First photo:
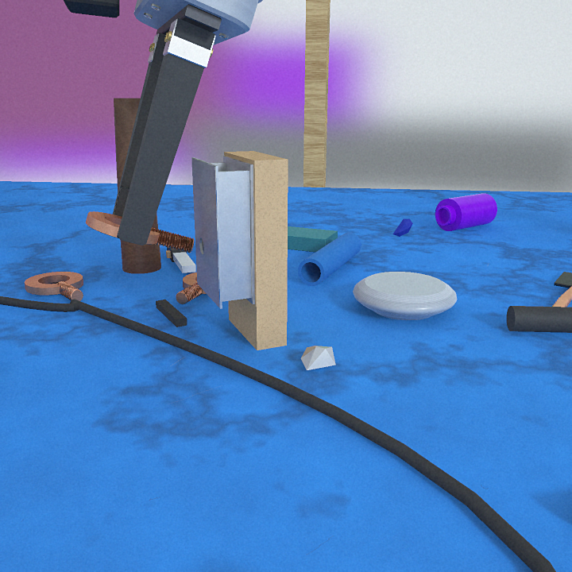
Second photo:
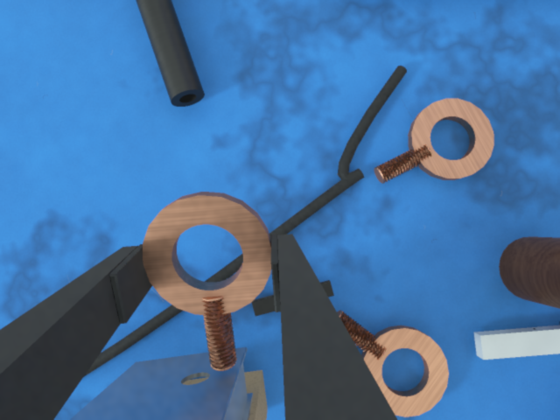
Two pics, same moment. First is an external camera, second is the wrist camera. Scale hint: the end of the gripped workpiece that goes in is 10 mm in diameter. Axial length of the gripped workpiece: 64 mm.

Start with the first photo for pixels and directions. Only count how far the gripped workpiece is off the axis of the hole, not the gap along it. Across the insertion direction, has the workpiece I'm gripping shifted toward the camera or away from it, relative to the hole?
It has shifted away from the camera.
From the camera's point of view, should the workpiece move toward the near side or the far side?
Toward the near side.
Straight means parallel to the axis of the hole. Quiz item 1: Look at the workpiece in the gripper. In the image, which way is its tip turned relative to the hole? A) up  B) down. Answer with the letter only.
B
